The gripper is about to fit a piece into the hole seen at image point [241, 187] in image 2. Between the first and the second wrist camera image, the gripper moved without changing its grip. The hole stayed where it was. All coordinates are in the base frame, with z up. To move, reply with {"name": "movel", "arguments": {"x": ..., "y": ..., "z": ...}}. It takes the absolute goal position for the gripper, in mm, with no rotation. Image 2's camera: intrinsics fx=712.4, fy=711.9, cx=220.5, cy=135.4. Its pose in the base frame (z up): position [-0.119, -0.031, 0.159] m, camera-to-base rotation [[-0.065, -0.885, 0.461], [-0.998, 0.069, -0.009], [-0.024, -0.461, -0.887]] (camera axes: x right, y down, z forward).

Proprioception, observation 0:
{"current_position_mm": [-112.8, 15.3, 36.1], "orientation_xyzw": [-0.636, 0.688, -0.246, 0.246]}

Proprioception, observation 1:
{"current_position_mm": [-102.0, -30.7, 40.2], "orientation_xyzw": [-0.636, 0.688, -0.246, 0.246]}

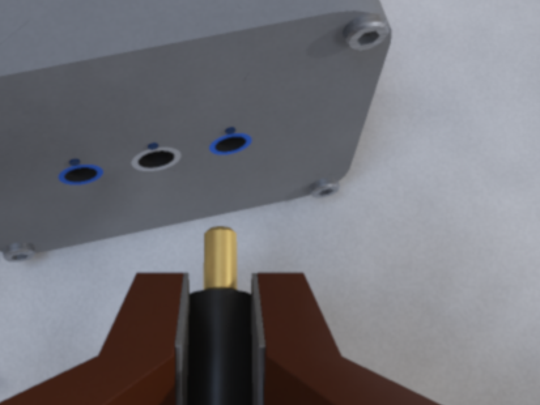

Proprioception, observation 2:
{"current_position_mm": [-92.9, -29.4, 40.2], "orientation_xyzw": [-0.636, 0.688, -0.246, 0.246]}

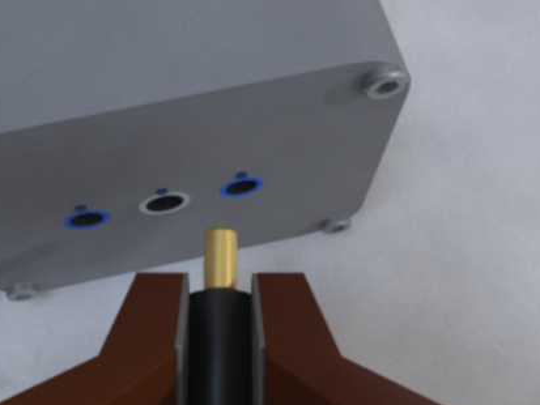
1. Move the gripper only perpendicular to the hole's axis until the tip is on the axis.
{"name": "movel", "arguments": {"x": -92.0, "y": -35.3, "z": 31.7}}
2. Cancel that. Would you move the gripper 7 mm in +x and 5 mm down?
{"name": "movel", "arguments": {"x": -85.9, "y": -29.4, "z": 35.2}}
